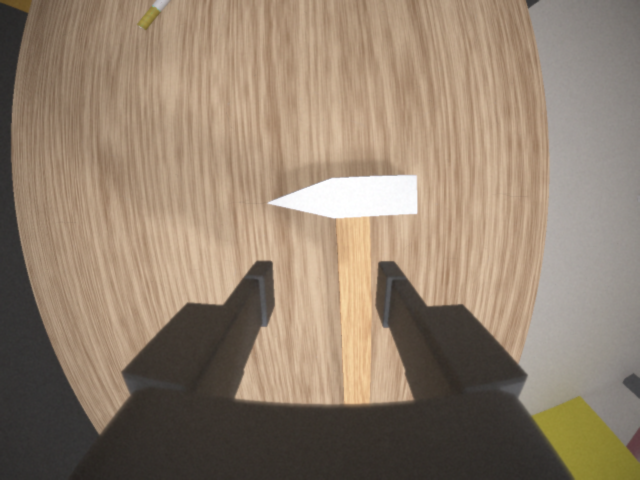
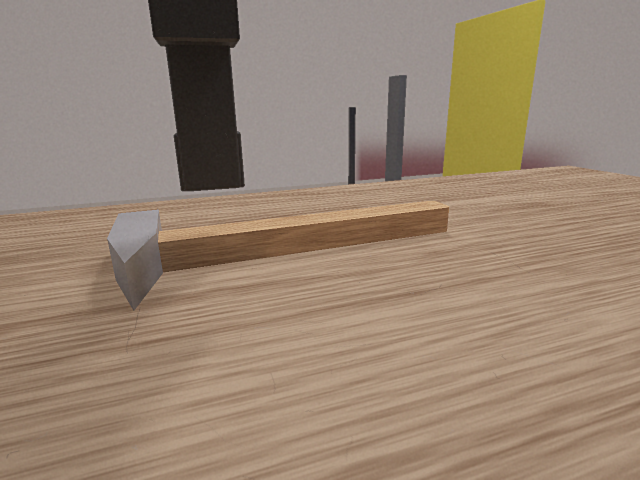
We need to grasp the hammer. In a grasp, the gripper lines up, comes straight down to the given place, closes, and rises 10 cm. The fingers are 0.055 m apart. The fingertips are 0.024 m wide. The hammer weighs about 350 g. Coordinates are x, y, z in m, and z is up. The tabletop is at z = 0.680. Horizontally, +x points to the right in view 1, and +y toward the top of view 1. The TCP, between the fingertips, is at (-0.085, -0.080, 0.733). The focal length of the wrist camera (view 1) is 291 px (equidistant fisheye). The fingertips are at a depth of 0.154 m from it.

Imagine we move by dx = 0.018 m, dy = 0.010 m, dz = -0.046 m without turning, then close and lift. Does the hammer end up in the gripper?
Yes

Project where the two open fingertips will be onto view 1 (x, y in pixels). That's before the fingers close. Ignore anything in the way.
(310, 245) and (391, 246)

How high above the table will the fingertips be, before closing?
0.007 m

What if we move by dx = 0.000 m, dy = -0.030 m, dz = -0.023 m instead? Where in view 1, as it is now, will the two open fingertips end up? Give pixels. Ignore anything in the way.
(282, 314) and (367, 314)

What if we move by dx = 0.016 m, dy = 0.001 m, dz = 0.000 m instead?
(302, 282) and (404, 282)

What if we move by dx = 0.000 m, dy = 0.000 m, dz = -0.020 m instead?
(279, 271) and (371, 272)
